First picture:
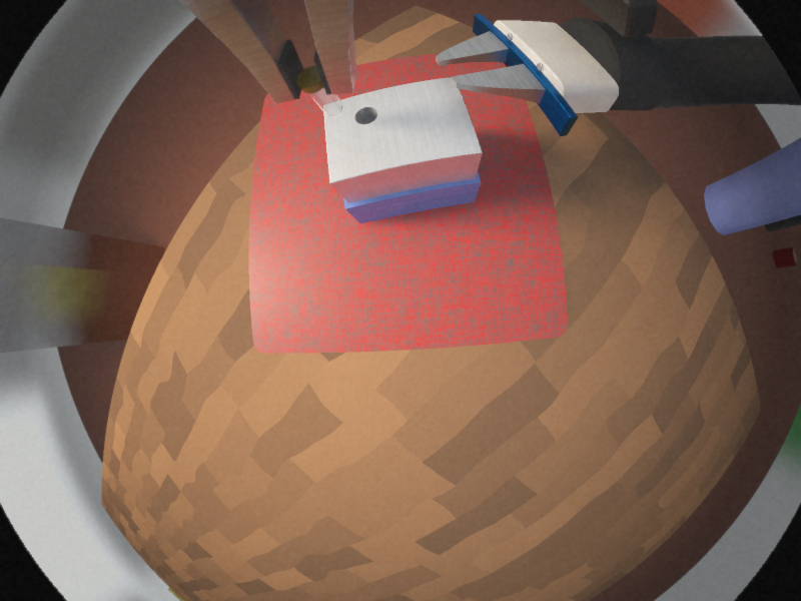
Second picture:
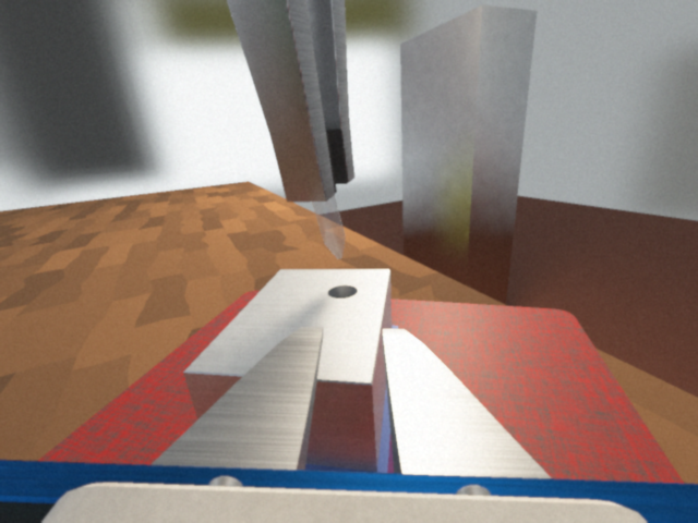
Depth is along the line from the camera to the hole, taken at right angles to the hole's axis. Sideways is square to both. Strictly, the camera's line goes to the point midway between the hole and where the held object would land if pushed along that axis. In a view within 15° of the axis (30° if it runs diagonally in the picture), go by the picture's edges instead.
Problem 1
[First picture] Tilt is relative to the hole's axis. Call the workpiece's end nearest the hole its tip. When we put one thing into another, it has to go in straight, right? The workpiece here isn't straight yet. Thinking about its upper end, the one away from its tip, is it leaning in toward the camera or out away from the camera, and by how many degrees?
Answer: In toward the camera, 10 degrees.

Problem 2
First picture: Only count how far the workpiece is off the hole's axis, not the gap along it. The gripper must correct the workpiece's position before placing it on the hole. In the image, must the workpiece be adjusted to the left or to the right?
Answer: To the right
